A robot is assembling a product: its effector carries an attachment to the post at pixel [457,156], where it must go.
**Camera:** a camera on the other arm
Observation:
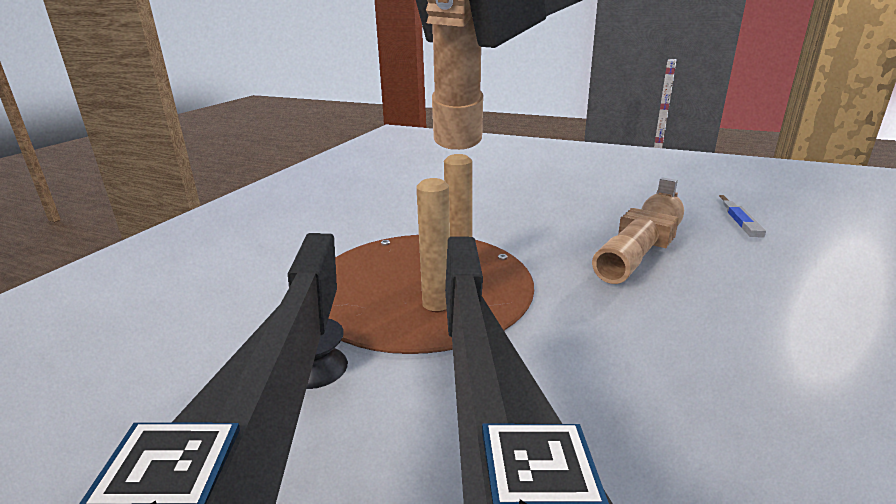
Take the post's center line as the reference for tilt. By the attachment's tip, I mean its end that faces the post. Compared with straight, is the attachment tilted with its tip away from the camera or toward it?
It's tilted with its tip away from the camera.
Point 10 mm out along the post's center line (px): [457, 136]

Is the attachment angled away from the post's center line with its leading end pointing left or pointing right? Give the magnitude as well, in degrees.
0°
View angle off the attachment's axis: 60°
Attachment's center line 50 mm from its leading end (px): [457, 9]
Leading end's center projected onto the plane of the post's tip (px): [458, 181]
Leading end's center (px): [457, 137]

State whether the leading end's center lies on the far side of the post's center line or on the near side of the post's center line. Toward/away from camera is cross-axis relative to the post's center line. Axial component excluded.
Near side

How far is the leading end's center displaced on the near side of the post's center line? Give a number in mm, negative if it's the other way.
+36.6
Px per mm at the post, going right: 2.0
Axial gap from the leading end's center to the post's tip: 19.1 mm
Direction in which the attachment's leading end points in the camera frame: [0.02, 0.74, 0.68]
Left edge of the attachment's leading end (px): [433, 137]
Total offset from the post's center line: 36.6 mm
